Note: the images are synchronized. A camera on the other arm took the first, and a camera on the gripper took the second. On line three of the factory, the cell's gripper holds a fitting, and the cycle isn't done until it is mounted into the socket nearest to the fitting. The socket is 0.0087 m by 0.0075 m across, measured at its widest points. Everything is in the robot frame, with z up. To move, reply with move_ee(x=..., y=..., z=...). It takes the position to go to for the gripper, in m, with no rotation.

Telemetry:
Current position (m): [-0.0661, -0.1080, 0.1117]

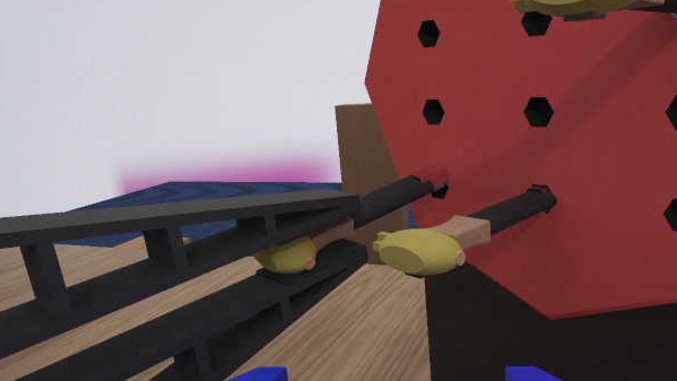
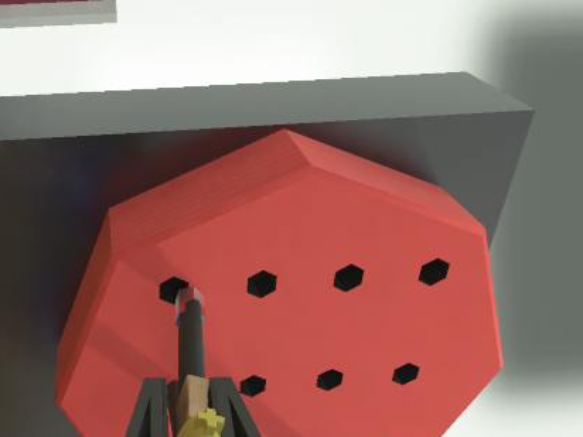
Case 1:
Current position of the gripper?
[-0.0661, -0.1080, 0.1117]
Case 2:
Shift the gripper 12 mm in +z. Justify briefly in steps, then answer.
Now at [-0.0661, -0.1080, 0.1117]
Move by [0.0000, 0.0000, 0.0120]
x: -0.0661 + 0.0000 = -0.0661
y: -0.1080 + 0.0000 = -0.1080
z: 0.1117 + 0.0120 = 0.1237
So: move_ee(x=-0.0661, y=-0.1080, z=0.1237)
